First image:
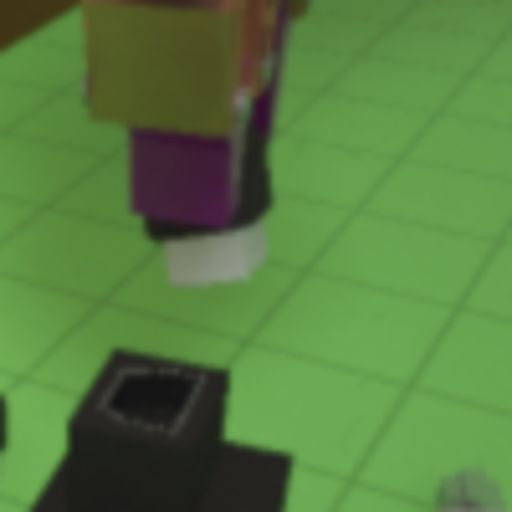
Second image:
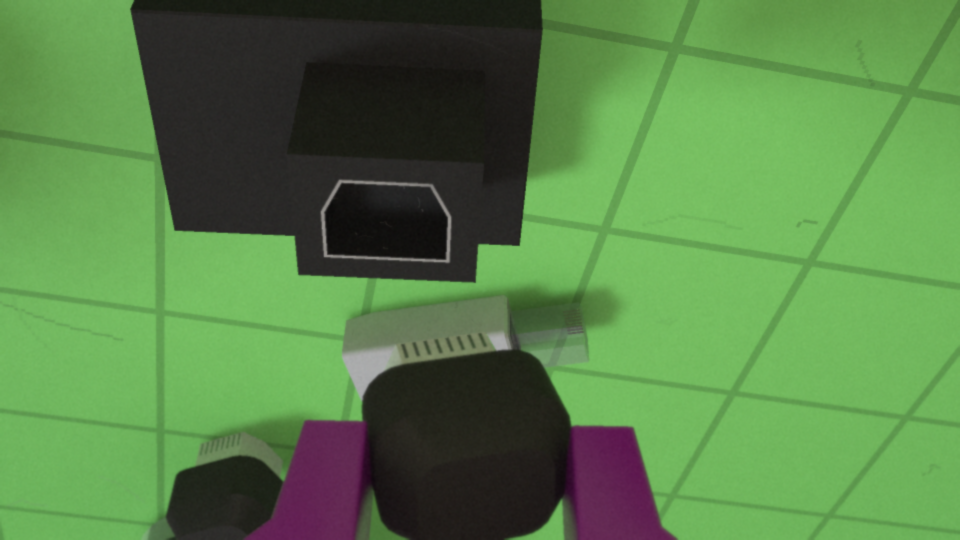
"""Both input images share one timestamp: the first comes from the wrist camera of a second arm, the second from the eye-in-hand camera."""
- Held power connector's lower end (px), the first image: (218, 273)
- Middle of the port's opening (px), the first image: (150, 396)
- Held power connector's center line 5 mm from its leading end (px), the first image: (214, 245)
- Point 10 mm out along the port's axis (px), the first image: (153, 350)
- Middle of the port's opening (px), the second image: (386, 222)
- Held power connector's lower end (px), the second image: (442, 380)
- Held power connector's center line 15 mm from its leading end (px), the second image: (466, 445)
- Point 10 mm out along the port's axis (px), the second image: (381, 270)
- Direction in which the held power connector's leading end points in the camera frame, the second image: [-0.23, -0.46, 0.85]
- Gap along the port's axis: 23 mm
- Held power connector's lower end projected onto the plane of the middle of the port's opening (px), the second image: (447, 265)
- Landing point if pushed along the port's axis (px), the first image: (207, 379)
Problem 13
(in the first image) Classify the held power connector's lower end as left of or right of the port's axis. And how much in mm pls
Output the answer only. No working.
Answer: 10 mm right
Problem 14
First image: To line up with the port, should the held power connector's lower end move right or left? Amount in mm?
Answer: 10 mm left
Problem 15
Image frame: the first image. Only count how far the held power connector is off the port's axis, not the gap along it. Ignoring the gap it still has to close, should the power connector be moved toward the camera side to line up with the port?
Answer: Yes
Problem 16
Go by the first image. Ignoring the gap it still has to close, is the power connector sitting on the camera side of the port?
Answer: No
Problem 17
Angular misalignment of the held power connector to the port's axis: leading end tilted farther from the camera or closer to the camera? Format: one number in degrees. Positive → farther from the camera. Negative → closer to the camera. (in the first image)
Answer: -17
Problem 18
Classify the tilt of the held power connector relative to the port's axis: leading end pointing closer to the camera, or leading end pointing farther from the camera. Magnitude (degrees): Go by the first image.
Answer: 17° closer
